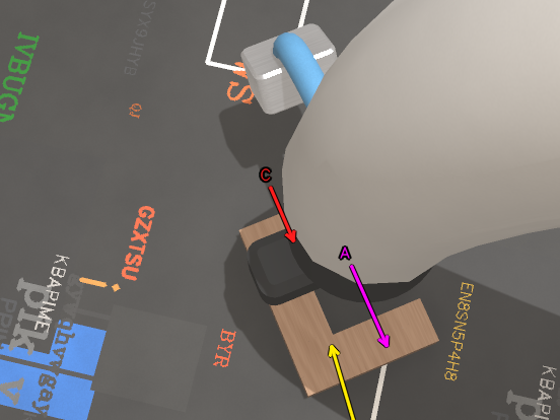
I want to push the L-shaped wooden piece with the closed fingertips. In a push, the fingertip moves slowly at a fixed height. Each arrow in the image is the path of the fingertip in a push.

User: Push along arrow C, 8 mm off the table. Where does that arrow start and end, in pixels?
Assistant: From (270, 187) to (293, 240)

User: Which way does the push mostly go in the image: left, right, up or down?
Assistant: down

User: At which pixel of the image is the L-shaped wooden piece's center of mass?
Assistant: (325, 316)

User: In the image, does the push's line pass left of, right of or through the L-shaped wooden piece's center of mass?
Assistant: Through it

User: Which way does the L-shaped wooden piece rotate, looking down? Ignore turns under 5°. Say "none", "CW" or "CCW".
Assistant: none
